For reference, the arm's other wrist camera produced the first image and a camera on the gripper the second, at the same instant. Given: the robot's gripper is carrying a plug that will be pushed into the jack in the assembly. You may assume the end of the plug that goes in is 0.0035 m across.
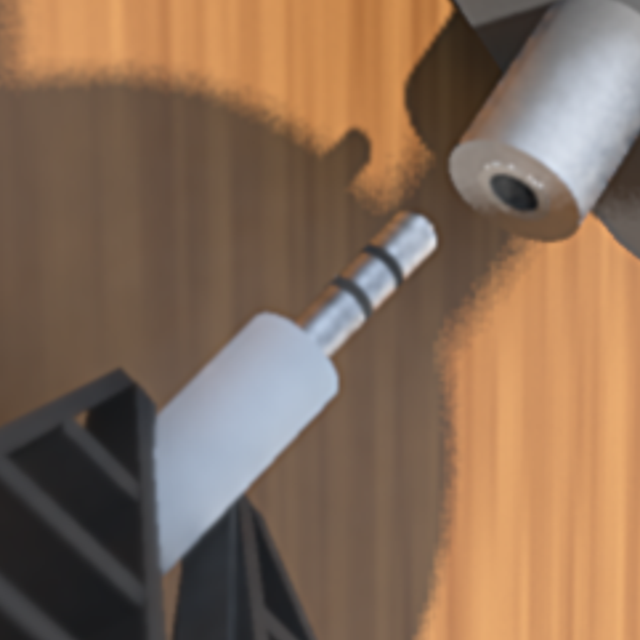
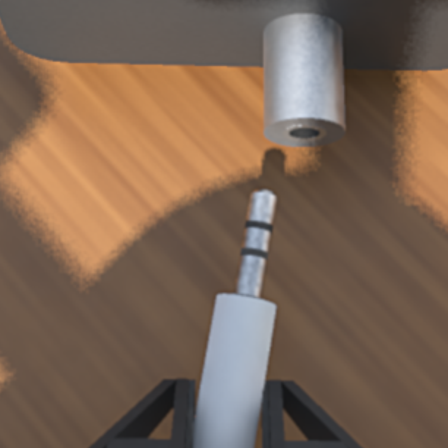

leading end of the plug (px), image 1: (420, 226)
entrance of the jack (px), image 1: (514, 192)
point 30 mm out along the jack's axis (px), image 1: (303, 517)
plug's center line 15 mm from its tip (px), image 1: (285, 365)
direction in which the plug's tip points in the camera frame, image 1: [0.65, -0.67, 0.36]
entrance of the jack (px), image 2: (304, 132)
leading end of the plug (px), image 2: (264, 192)
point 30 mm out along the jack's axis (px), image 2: (308, 367)
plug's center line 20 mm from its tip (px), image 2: (238, 350)
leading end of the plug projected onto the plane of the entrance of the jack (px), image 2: (264, 132)
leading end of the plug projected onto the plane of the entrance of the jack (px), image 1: (476, 141)

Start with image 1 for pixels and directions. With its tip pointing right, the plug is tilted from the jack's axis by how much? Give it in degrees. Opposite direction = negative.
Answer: +9

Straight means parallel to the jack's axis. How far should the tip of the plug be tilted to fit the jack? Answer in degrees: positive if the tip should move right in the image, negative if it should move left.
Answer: -9°

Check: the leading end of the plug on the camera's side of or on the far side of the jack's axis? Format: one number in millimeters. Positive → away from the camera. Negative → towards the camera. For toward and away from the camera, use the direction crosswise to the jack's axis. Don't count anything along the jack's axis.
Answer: -3.0

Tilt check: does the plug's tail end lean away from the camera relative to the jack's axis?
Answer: no

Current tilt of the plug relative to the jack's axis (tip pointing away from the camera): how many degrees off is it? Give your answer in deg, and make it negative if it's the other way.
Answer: +3

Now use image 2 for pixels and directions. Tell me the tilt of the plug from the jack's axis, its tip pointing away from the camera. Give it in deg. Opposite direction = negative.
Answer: -2

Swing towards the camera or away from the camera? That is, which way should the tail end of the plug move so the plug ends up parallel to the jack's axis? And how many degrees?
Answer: 2° towards

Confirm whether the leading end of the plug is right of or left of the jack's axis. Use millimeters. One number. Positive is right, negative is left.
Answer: -5.2

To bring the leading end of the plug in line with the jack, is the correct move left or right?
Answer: right
